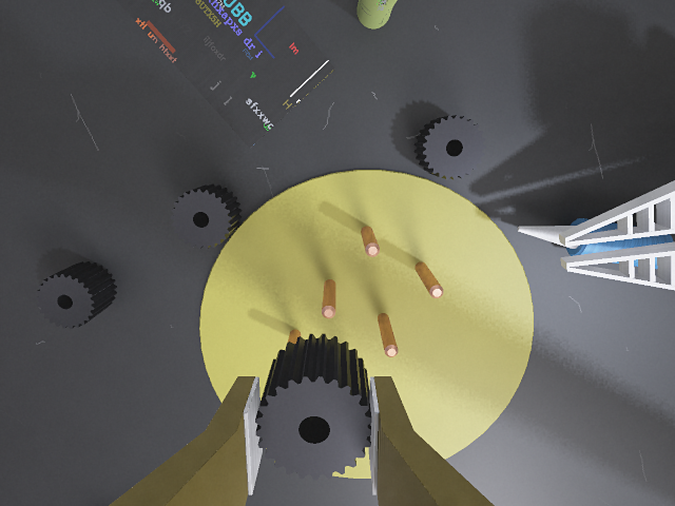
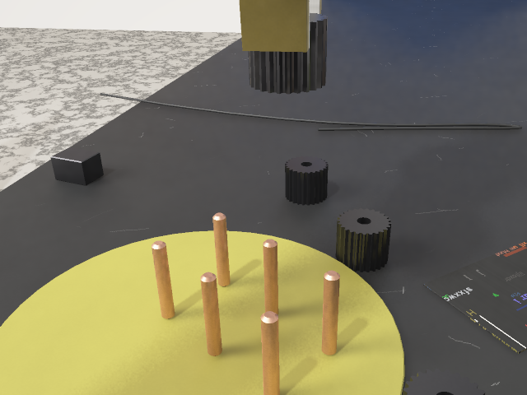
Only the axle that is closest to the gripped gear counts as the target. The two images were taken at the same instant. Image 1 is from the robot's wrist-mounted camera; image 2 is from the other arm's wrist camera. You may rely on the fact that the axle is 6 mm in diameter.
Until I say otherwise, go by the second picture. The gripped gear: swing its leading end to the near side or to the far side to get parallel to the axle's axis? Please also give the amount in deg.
0.0 degrees
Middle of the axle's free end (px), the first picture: [328, 313]
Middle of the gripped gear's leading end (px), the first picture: [318, 378]
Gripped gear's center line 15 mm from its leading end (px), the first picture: [315, 410]
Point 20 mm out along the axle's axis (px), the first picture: [327, 333]
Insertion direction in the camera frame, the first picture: [0.00, -0.25, 0.97]
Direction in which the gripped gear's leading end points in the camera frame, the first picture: [0.00, -0.25, 0.97]
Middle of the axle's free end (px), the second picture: [270, 241]
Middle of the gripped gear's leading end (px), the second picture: [287, 83]
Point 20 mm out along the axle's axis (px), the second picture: [269, 198]
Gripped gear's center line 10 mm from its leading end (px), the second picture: [287, 54]
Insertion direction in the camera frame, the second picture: [0.03, 0.89, 0.46]
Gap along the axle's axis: 66.3 mm
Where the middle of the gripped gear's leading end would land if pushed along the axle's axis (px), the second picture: [288, 240]
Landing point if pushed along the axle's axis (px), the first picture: [324, 296]
